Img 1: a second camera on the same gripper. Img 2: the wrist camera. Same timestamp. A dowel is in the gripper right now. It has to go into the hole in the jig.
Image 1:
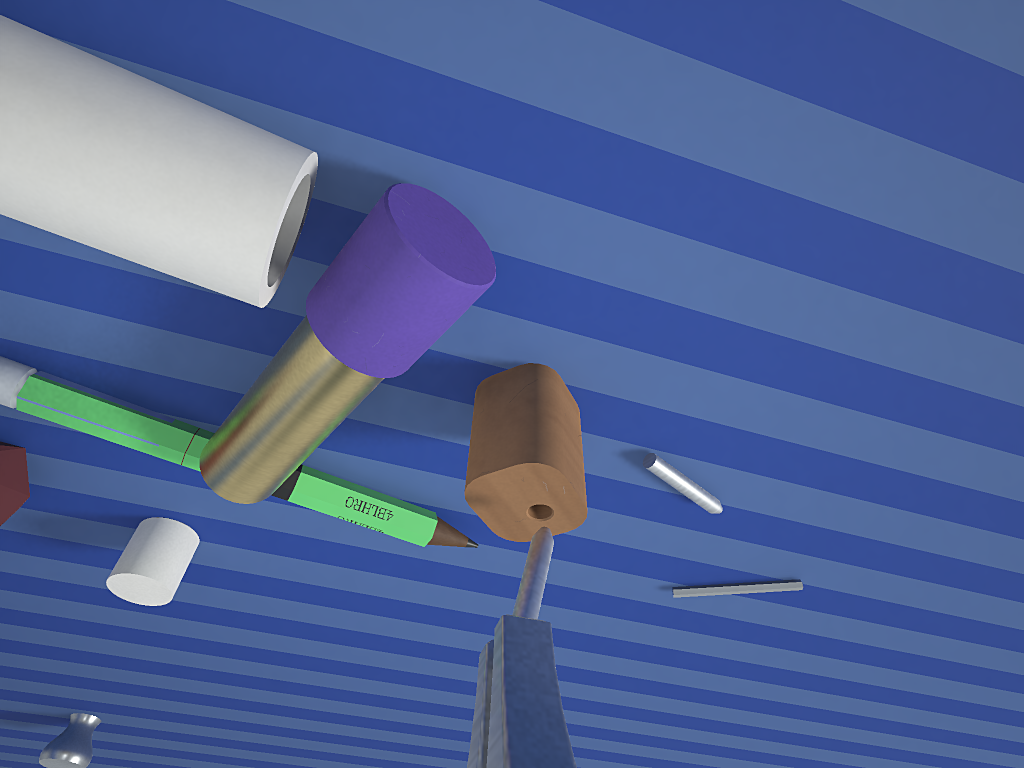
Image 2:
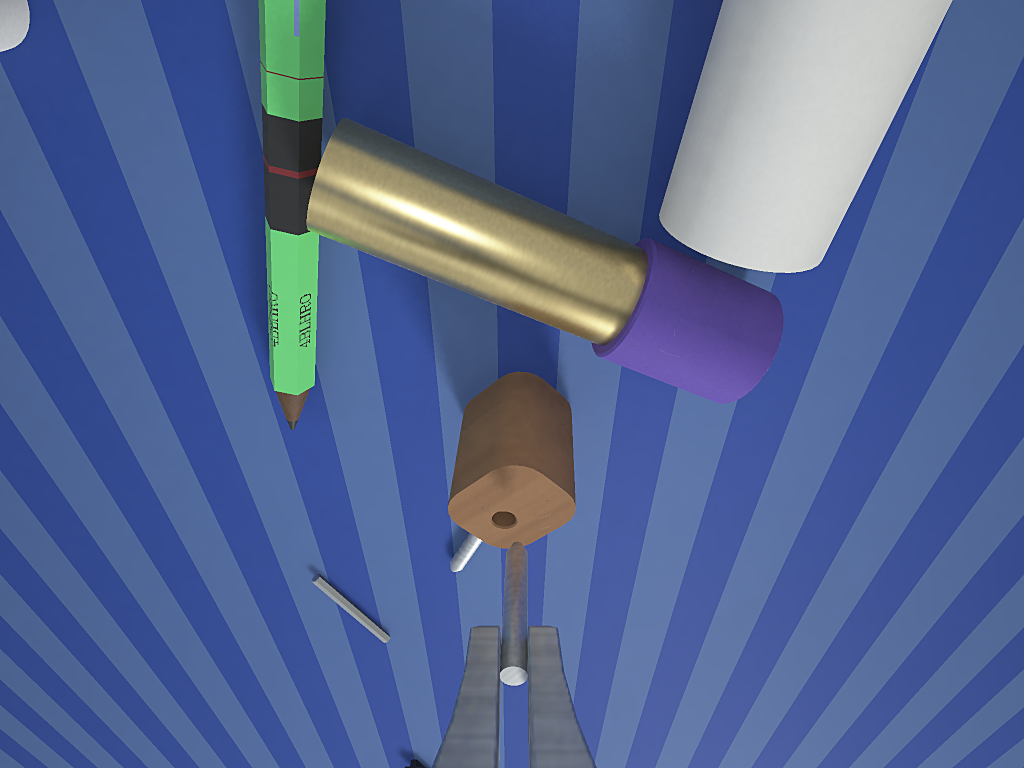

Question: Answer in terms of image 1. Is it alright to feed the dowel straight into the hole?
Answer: No. Swing the dowel's rear end 11.2 deg to the right and 5.2 deg away from the viewer, pivoting on its tip. Move the dowel 1.1 mm to the left and 3.1 mm away from the viewer. Then slide it straight in.
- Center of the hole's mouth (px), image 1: [540, 512]
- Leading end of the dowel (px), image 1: [545, 530]
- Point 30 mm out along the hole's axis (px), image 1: [541, 649]
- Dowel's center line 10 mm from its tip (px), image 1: [535, 570]
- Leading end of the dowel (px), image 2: [517, 545]
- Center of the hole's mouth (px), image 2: [503, 520]
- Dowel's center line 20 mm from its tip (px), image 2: [515, 620]
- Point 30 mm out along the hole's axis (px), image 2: [494, 652]
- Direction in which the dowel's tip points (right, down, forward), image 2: [0.02, -0.44, 0.90]
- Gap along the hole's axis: 6.6 mm
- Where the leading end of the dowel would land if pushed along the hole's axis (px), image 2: [518, 520]
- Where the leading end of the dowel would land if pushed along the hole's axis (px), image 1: [545, 504]
